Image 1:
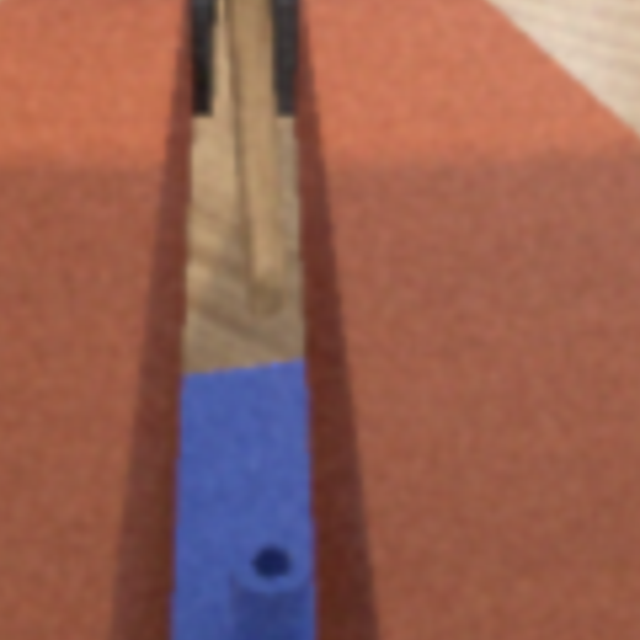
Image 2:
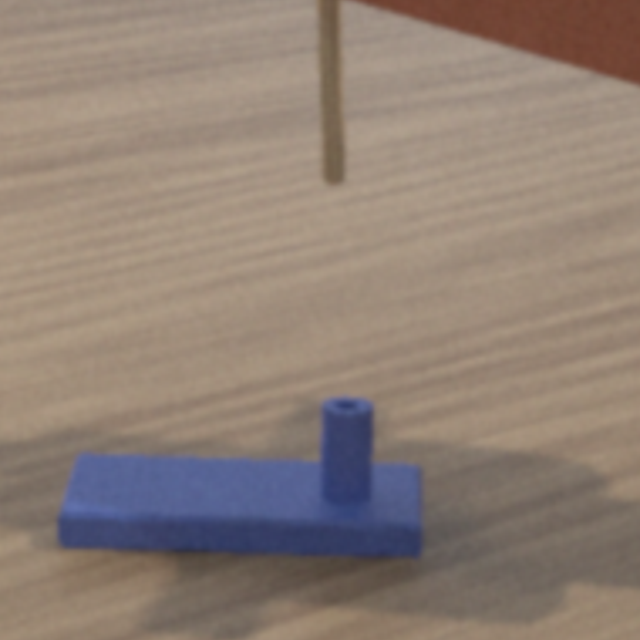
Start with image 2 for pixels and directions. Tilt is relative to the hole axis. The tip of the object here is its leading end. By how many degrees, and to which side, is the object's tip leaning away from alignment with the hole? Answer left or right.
3 degrees, right

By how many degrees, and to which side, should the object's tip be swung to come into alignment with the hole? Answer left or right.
3 degrees, left

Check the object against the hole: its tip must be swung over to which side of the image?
Left

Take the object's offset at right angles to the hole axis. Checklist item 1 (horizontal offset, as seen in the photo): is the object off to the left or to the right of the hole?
Left

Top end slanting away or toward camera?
toward

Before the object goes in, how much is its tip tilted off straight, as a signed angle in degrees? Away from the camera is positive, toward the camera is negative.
+3°
